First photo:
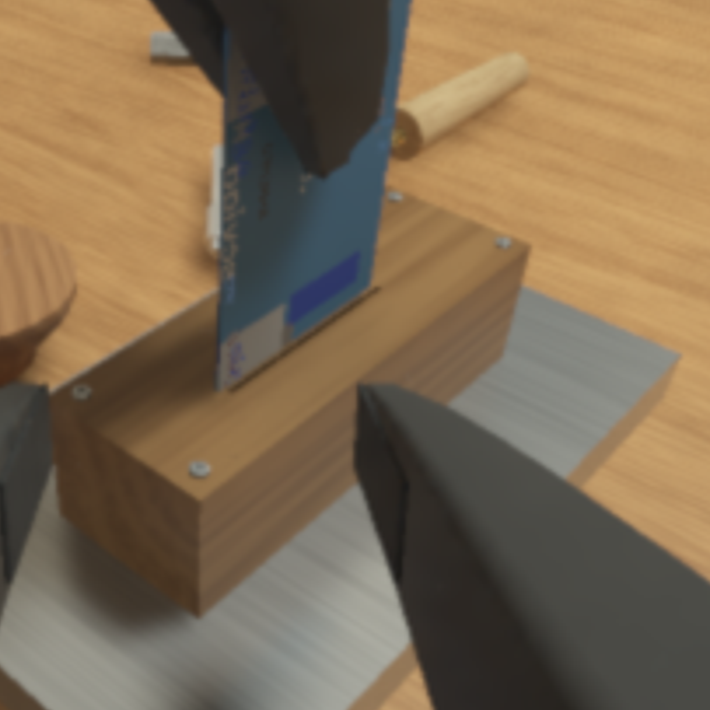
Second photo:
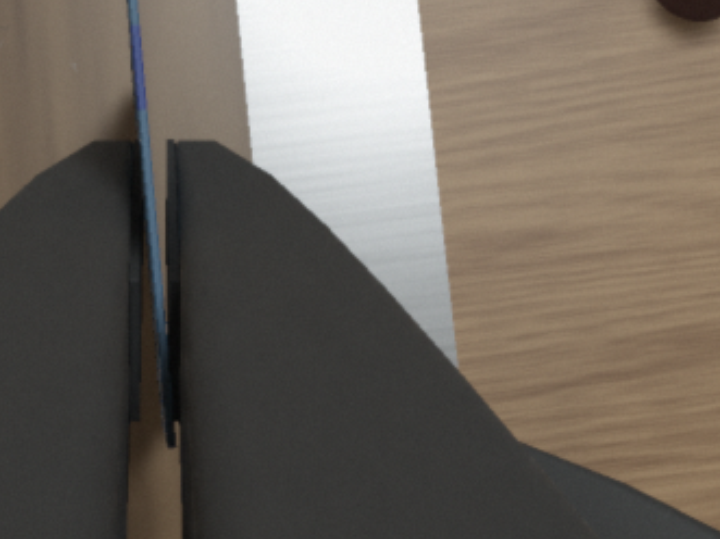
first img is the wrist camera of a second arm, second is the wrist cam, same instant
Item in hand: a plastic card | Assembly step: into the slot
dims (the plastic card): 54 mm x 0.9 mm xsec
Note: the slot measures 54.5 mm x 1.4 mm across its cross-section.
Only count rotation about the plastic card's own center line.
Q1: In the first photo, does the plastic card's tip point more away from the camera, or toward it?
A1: away
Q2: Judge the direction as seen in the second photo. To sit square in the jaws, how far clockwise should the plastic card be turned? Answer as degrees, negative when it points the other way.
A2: 5
